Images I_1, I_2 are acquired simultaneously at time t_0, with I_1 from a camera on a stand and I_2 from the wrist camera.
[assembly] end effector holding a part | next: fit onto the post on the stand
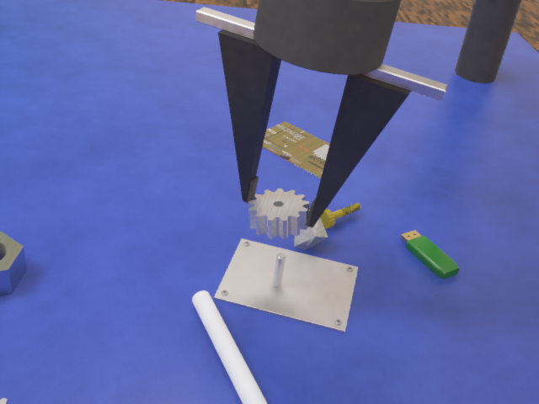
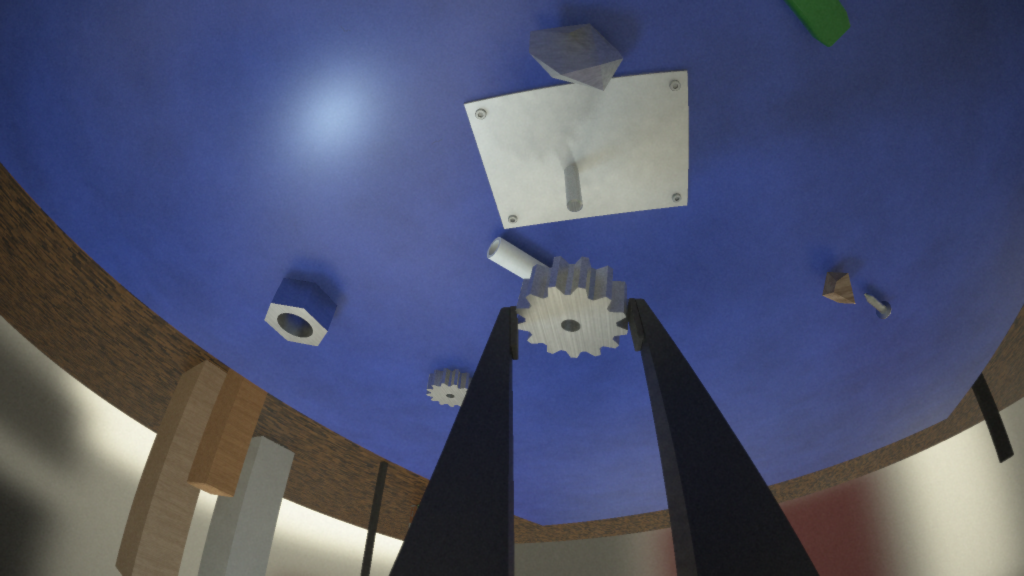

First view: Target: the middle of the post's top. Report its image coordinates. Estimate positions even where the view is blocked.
[281, 255]
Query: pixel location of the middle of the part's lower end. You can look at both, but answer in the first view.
[279, 222]
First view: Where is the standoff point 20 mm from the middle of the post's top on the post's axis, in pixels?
[285, 230]
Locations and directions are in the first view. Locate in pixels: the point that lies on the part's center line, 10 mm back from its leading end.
[278, 208]
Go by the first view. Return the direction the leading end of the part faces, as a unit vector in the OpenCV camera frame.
[0.02, 0.85, 0.52]
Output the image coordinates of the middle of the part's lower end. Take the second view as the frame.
[575, 295]
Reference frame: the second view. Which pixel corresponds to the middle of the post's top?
[574, 206]
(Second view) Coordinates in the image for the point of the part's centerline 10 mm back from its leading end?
[571, 318]
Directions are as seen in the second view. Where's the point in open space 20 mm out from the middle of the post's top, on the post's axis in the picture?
[578, 242]
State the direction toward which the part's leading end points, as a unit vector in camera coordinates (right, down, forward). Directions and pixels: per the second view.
[0.20, -0.73, 0.65]
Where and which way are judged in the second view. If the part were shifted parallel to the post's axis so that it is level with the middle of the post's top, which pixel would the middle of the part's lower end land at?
[570, 230]
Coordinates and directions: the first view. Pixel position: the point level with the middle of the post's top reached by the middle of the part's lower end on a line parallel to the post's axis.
[272, 264]
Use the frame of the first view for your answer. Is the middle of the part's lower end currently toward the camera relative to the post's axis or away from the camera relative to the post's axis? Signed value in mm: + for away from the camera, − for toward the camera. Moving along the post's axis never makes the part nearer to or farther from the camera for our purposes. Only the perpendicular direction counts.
-10.6
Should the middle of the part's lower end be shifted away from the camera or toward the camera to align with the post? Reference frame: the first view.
Away
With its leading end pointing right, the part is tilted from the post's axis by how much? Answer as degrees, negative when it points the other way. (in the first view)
8.2
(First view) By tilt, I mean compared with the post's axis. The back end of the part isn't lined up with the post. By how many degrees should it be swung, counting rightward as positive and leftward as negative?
+8.2°
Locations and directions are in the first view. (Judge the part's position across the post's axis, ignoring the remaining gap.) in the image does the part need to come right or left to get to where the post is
right
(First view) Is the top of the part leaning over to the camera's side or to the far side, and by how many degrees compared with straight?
To the far side, 2.6 degrees.
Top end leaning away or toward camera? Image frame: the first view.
away
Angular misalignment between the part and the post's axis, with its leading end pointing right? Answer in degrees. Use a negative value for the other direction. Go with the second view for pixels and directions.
8.5
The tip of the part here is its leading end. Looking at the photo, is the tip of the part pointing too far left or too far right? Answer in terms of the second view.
It's pointing too far right.
